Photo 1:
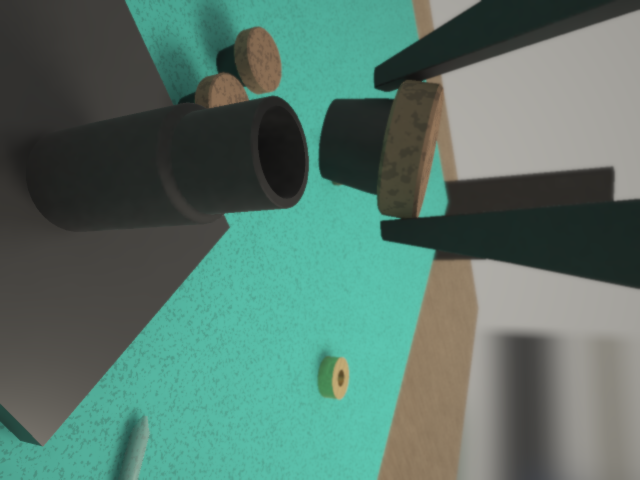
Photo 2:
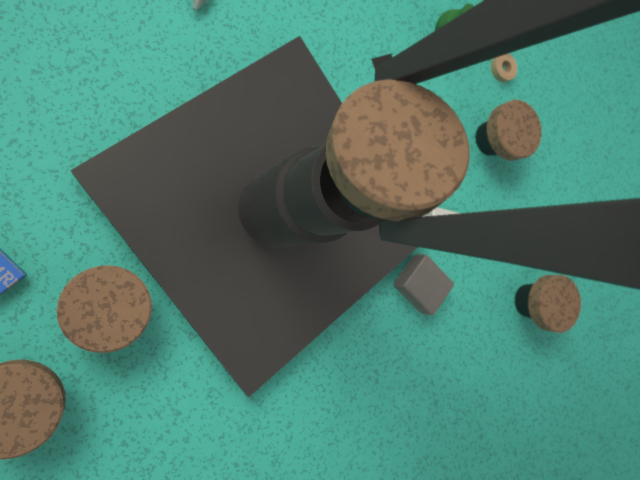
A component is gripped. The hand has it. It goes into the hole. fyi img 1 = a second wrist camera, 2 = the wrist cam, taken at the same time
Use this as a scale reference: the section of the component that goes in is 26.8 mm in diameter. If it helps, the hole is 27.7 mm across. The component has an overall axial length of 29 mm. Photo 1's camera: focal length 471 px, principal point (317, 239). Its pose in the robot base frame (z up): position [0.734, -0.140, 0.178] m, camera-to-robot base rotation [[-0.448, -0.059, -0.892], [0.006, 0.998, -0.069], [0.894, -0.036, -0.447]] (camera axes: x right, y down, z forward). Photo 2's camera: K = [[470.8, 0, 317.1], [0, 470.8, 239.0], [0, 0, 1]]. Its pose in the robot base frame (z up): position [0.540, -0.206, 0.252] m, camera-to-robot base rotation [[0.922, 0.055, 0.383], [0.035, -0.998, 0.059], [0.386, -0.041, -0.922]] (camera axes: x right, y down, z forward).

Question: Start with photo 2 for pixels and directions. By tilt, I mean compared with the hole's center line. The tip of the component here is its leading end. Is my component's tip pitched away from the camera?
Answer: Yes.

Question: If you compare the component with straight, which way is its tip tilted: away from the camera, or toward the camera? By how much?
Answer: Away from the camera, 7 degrees

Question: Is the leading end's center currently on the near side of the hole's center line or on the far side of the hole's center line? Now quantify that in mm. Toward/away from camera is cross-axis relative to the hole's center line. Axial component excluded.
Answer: Near side, 3 mm

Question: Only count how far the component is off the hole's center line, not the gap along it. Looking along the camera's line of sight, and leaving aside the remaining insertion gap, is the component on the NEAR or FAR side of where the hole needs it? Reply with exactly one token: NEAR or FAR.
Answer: NEAR

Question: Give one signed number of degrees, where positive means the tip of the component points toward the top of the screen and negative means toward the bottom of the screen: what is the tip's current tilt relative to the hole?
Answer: -17

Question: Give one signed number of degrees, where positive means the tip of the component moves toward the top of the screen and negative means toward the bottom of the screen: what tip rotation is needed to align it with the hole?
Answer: 17
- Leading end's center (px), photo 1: (331, 139)
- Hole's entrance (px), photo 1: (283, 152)
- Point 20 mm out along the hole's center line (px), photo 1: (344, 144)
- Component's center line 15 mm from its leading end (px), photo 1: (381, 147)
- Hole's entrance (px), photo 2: (356, 182)
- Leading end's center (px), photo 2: (371, 183)
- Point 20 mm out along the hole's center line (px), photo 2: (386, 173)
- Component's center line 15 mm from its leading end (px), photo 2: (387, 163)
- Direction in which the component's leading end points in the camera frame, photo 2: [-0.18, 0.28, 0.94]
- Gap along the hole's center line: 15 mm
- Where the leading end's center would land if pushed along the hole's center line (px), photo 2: (350, 189)
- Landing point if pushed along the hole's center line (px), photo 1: (287, 145)

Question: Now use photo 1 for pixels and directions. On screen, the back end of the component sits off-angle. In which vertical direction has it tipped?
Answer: Down

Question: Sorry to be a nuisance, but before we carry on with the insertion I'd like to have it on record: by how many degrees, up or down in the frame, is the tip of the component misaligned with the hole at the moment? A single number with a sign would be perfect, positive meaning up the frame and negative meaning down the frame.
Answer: +16°

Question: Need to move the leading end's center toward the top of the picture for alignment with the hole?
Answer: No
